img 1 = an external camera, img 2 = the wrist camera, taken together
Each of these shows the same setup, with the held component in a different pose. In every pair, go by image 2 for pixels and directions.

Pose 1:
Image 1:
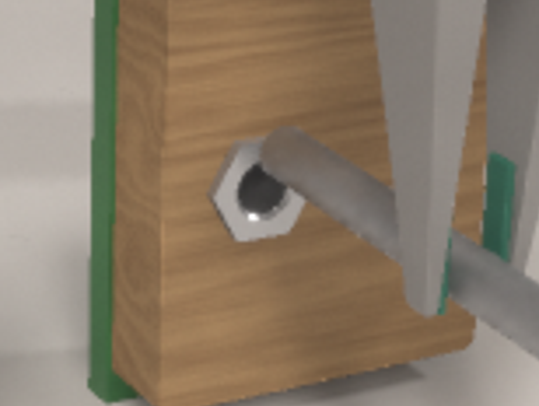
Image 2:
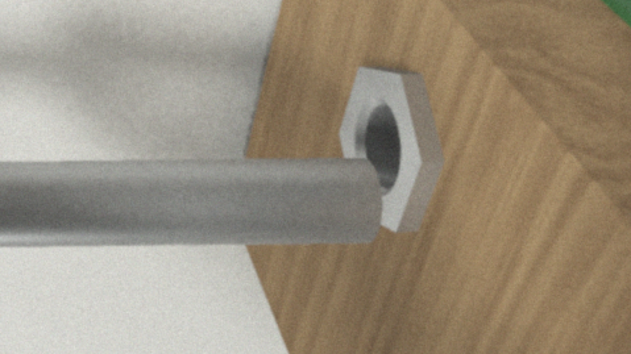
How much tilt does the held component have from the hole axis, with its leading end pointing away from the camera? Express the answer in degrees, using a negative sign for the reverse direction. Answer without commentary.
-2
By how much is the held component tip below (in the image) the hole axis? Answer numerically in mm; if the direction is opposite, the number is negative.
8
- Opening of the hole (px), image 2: (376, 146)
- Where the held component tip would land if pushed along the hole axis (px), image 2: (406, 198)
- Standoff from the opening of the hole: 6 mm

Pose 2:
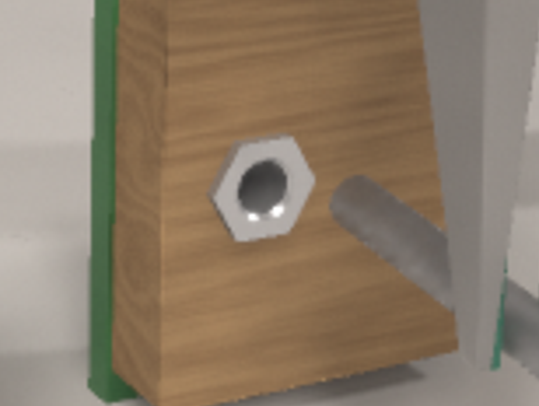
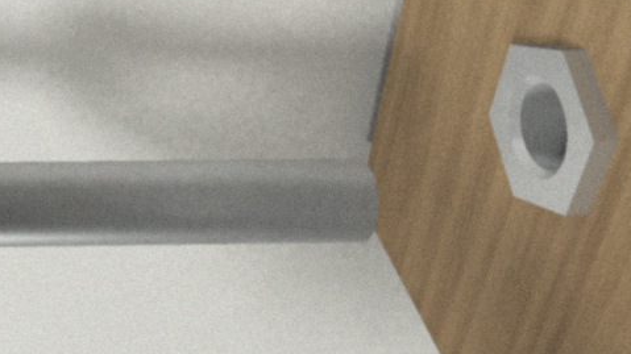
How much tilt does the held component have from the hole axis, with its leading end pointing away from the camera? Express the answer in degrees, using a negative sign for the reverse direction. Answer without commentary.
4
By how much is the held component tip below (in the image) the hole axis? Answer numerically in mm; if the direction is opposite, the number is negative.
8
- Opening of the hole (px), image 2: (536, 127)
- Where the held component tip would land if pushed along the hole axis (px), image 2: (544, 185)
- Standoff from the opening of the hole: 26 mm
